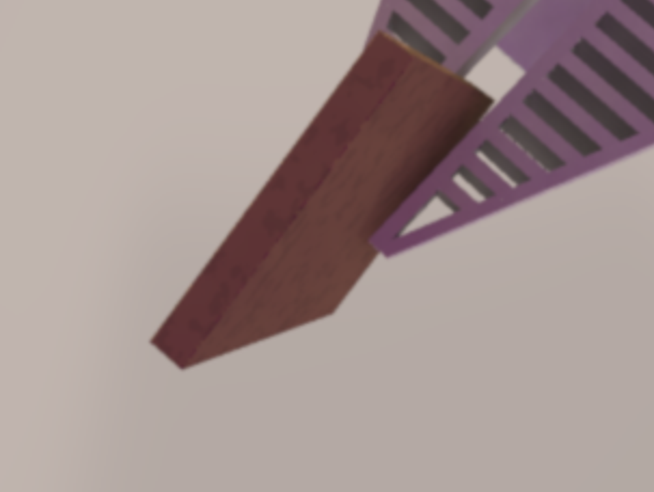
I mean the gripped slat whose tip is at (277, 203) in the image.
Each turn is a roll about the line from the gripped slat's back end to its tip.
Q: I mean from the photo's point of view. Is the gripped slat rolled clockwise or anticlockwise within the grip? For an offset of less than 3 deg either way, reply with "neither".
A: anticlockwise

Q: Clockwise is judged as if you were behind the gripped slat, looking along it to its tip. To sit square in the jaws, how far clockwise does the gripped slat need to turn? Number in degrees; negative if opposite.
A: -6

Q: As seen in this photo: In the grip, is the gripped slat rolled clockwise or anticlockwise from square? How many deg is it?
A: anticlockwise, 6 deg
